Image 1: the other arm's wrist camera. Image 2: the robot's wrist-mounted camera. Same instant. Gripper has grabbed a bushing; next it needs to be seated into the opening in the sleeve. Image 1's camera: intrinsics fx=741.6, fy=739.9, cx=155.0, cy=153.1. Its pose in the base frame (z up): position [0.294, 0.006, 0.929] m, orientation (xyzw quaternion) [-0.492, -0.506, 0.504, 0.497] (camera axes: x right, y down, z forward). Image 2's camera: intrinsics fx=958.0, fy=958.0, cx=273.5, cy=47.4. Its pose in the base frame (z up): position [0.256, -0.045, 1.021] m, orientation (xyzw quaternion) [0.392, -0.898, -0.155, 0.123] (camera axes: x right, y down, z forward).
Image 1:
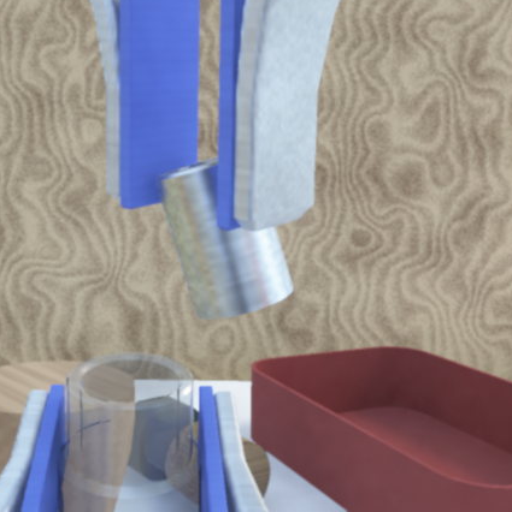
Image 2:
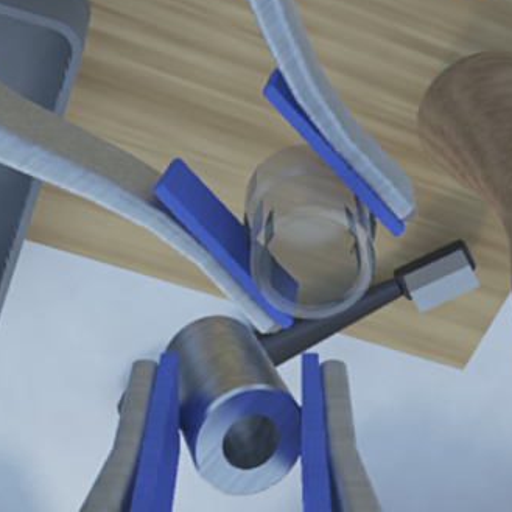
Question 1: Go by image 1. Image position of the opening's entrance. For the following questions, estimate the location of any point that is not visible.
(130, 376)
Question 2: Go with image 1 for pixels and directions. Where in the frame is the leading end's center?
(244, 300)
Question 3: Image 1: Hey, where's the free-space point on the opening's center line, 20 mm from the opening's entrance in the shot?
(129, 254)
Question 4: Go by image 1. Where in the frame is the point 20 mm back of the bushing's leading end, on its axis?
(205, 172)
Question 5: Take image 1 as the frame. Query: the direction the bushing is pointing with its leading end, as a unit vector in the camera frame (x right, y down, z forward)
[0.29, 0.96, 0.02]
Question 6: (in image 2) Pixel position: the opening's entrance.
(312, 264)
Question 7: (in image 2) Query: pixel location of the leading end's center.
(211, 364)
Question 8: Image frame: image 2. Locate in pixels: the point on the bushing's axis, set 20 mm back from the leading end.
(247, 436)
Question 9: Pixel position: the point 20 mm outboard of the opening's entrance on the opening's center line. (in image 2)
(318, 334)
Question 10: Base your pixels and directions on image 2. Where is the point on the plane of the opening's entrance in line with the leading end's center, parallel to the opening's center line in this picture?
(216, 312)
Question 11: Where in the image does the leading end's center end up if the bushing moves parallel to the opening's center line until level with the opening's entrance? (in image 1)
(242, 390)
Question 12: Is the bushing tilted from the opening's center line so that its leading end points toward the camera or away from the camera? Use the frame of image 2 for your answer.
away
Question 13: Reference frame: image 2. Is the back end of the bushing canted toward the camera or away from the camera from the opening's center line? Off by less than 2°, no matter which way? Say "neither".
toward
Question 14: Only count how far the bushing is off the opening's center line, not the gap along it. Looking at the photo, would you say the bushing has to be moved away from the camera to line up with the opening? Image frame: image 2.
No
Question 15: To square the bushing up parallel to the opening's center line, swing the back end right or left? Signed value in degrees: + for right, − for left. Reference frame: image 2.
-17
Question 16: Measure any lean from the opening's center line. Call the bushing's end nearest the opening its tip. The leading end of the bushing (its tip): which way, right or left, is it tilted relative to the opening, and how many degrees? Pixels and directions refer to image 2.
Left, 17°
